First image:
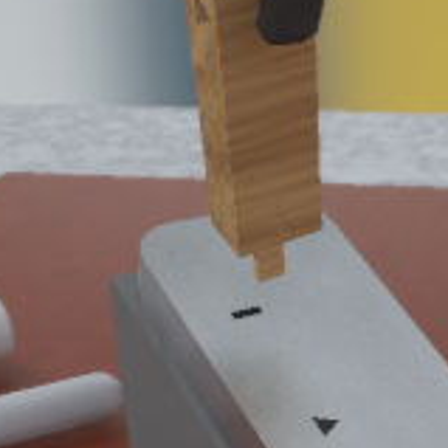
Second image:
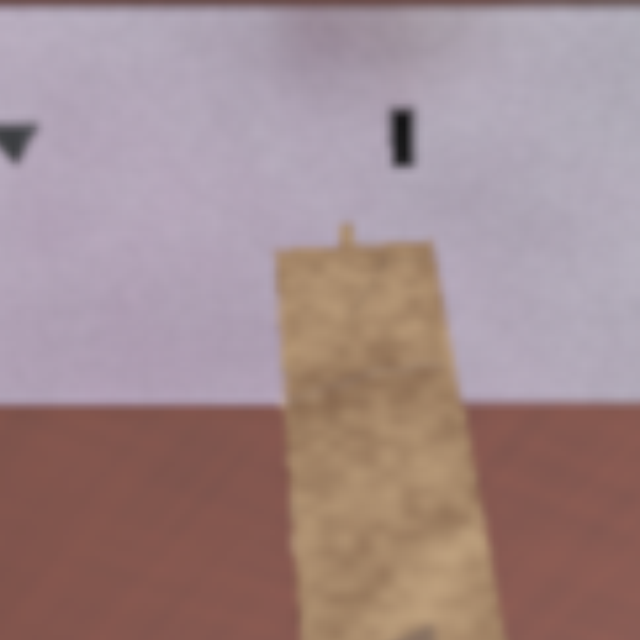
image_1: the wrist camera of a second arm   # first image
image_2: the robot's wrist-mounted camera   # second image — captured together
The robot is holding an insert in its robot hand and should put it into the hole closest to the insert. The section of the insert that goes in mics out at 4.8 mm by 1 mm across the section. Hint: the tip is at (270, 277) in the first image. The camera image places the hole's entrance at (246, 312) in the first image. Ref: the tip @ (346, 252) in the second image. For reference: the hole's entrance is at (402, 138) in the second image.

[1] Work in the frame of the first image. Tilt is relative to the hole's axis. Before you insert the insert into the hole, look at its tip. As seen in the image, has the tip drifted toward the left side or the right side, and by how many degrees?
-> The right side, 10.8 degrees

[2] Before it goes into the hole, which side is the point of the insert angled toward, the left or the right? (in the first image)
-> It's angled toward the right.

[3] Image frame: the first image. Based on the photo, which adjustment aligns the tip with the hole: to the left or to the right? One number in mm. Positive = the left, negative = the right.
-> +2.9

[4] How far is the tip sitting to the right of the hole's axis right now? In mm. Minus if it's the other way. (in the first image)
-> +2.9

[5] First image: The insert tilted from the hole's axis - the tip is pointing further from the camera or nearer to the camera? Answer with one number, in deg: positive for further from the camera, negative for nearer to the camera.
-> +0.7

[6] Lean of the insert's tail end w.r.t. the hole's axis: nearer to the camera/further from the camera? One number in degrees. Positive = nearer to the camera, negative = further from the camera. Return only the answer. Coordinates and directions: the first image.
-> +0.7

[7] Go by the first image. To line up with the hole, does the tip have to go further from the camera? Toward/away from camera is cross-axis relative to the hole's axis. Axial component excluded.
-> yes

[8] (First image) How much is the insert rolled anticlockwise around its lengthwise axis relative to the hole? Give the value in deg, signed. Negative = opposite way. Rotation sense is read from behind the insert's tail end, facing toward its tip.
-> 0.0
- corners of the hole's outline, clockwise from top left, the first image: (230, 313), (258, 306), (262, 312), (235, 319)
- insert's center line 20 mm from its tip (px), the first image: (262, 174)
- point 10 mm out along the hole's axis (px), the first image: (254, 267)
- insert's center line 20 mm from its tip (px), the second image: (368, 430)
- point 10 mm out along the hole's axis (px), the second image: (402, 232)
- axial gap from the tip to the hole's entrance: 10.8 mm
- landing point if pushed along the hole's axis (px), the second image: (349, 149)
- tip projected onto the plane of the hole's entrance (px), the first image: (262, 325)

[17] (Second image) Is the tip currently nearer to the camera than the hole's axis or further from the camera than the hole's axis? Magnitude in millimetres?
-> 1.2 mm further

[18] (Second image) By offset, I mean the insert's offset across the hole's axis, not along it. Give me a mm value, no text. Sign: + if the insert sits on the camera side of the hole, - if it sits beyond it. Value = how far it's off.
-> -1.2
